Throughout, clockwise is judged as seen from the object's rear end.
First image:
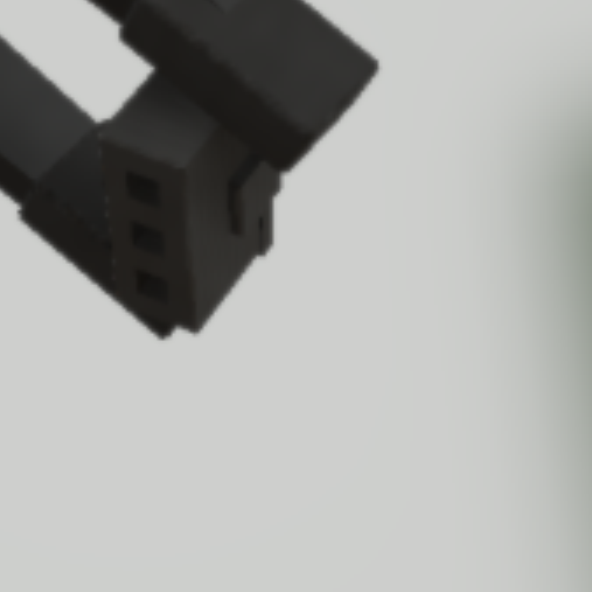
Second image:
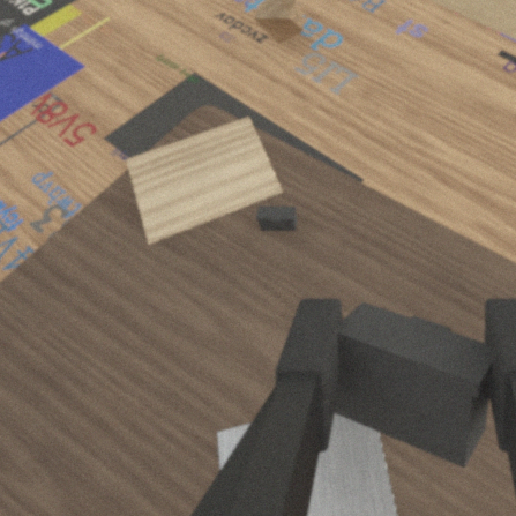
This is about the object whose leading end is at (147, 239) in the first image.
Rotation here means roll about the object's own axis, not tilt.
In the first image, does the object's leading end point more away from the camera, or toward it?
toward

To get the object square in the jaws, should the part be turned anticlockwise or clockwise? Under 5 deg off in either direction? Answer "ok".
anticlockwise
